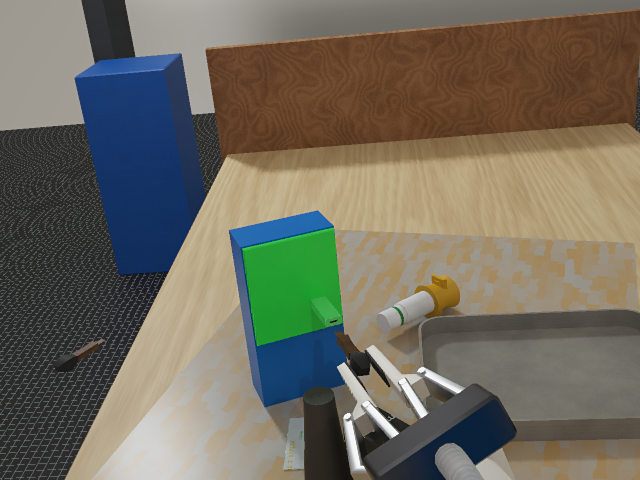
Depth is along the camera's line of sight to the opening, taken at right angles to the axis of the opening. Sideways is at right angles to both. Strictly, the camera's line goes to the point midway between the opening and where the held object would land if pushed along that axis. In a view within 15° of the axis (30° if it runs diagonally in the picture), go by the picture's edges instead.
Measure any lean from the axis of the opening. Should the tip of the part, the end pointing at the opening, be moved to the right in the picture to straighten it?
No

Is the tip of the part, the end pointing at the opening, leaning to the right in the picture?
Yes

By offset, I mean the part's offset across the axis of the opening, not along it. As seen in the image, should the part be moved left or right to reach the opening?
Right
